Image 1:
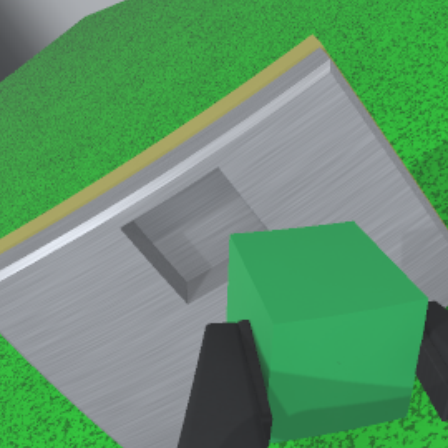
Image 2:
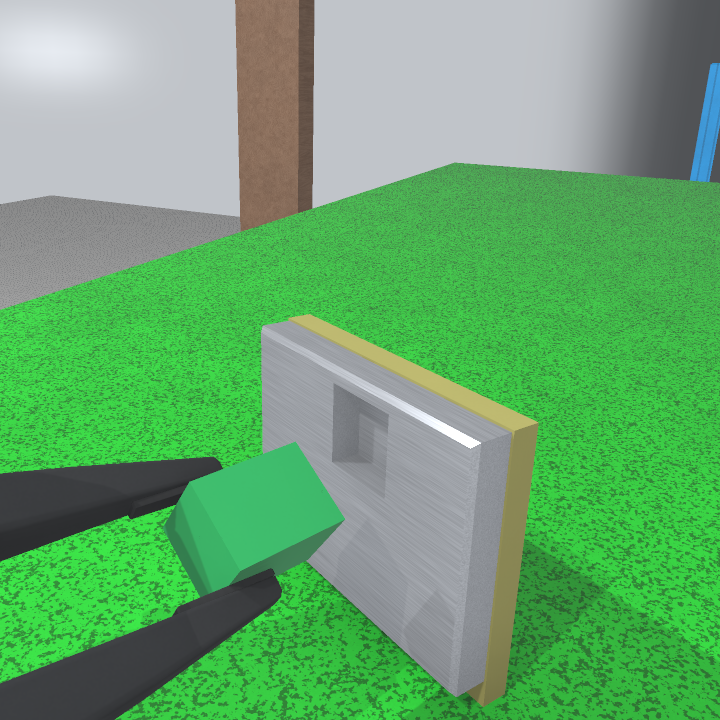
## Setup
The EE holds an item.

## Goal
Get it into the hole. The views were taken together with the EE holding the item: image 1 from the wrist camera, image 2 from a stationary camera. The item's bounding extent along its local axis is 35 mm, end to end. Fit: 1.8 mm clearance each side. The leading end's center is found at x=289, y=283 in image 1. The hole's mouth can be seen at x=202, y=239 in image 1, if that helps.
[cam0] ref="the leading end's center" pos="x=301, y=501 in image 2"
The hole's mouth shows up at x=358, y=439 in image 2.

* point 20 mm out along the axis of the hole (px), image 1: x=206, y=281
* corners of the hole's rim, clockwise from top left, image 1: x=119, y=228, x=218, y=166, x=283, y=247, x=187, y=304
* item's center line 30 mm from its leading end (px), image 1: x=336, y=360
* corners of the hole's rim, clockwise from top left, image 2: x=333, y=383, x=388, y=414, x=384, y=499, x=332, y=462
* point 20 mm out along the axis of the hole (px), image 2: x=307, y=455
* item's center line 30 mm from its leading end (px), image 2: x=215, y=540
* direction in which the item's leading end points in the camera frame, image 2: [0.72, -0.22, 0.66]
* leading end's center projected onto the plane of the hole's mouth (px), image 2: x=391, y=471
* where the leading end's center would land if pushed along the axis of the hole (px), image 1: x=268, y=212
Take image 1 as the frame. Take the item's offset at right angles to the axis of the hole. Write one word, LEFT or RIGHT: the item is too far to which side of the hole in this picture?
RIGHT
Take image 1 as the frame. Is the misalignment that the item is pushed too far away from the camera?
No
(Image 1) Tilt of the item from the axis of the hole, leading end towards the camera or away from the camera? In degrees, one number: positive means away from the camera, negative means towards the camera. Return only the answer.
3
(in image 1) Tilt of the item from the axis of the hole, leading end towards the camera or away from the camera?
away
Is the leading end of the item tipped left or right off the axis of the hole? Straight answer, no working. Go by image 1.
left
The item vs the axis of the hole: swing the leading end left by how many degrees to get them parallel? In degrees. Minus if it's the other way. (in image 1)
-7
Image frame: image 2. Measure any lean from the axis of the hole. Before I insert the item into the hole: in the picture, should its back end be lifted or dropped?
Lifted
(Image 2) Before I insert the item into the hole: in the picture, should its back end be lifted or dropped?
Lifted
